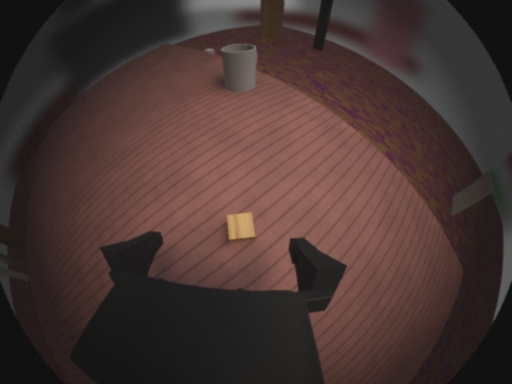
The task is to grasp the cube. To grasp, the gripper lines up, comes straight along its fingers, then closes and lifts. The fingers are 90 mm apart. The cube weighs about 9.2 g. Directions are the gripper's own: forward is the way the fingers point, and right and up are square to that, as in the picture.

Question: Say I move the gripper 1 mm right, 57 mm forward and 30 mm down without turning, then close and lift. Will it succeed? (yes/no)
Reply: yes
